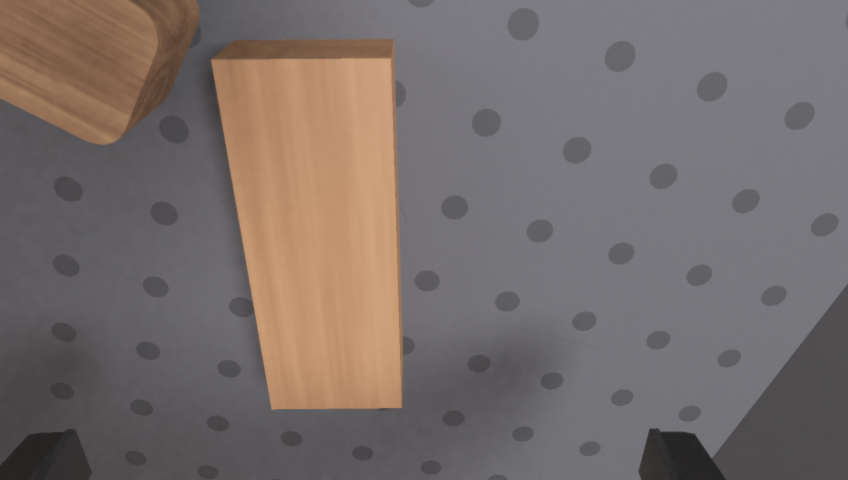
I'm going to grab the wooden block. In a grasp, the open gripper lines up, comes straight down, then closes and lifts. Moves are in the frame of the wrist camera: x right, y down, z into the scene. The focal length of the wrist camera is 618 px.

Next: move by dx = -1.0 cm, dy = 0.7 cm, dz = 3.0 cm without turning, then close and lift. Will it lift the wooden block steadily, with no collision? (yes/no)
no
